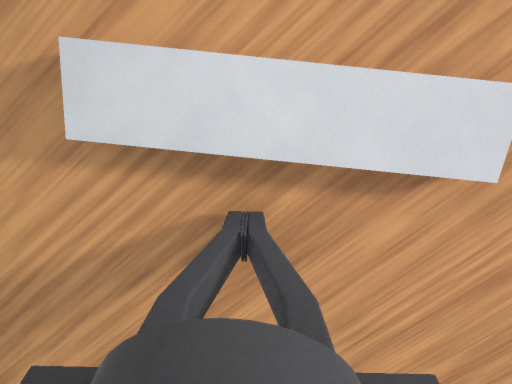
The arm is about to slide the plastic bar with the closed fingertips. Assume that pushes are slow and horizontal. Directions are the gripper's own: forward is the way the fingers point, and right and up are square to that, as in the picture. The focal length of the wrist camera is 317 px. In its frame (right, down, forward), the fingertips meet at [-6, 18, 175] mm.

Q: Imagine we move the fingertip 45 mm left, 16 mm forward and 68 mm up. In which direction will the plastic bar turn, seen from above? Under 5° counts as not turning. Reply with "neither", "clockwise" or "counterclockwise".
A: clockwise

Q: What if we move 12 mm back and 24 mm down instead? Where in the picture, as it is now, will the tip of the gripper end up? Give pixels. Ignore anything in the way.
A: [245, 272]

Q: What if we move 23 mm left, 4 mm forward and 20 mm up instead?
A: [203, 189]
